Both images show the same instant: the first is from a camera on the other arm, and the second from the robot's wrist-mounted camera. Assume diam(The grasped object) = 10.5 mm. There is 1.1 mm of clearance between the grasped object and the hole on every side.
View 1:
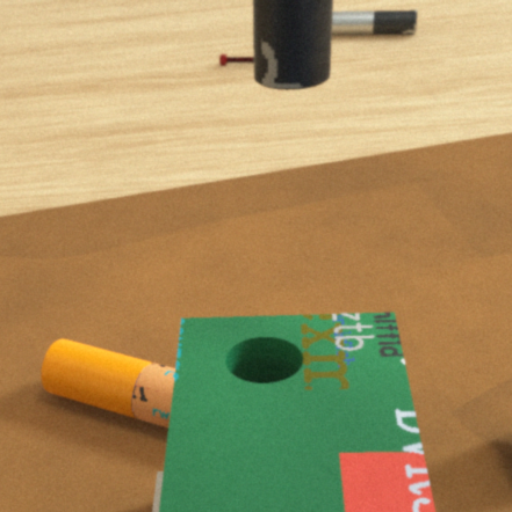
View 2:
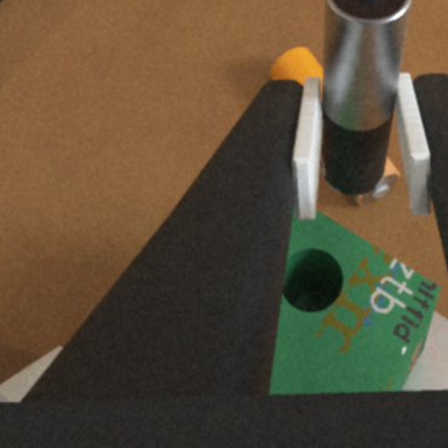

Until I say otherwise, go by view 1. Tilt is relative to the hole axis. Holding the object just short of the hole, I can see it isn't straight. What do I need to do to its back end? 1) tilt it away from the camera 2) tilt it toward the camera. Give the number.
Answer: 2

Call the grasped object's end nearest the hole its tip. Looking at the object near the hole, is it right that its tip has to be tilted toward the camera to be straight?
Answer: No

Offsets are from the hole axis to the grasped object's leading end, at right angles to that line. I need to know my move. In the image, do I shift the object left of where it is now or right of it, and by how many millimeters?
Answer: Left of it, 4 mm

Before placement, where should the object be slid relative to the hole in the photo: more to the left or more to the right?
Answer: It should be slid more to the left.

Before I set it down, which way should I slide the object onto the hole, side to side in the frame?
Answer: Left

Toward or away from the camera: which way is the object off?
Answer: Away from the camera

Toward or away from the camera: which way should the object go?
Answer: Toward the camera

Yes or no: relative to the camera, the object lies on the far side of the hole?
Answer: Yes
